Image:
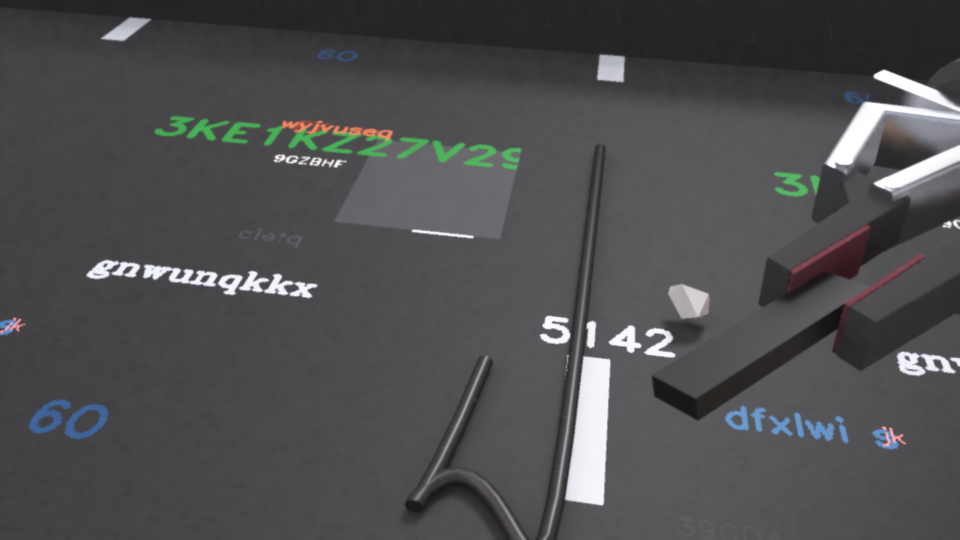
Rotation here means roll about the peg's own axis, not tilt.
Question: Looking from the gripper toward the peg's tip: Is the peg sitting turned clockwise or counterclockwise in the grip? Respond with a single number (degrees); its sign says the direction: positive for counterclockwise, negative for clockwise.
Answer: -14
